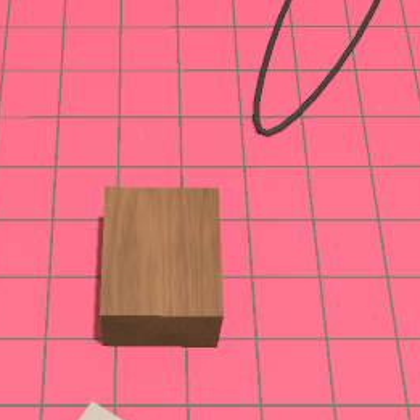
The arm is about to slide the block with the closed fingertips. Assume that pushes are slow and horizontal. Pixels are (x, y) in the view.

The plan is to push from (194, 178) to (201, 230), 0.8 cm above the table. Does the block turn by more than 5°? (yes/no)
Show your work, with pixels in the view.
In the view, it goes mostly down.
The center of mass is at (161, 267). Projected to the push's height, it's at (160, 275).
The push's line passes right of the center of mass.
Pushing down, right of the center of mass, turns it clockwise.
Answer: yes
